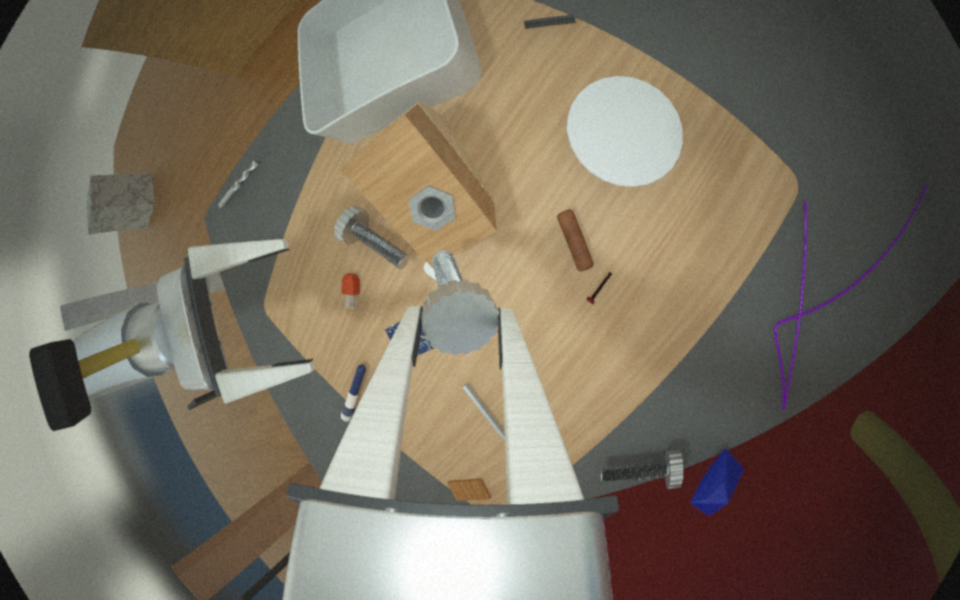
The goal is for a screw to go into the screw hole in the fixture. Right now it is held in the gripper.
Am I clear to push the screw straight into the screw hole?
No. Swing the screw's tail end 9 degrees left and 13 degrees to the far side, pivoting on its tip. Shift the screw 15.1 mm left and 23.4 mm to the near side. Then push it straight in.
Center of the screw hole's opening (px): (432, 209)
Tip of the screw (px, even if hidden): (443, 260)
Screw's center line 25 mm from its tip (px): (448, 277)
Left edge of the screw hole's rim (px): (420, 207)
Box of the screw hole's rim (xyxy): [420, 198, 444, 219]
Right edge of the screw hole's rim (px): (443, 211)
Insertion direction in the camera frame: [0.00, -0.66, 0.75]
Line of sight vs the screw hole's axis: 27 degrees
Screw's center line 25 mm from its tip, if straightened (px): (440, 283)
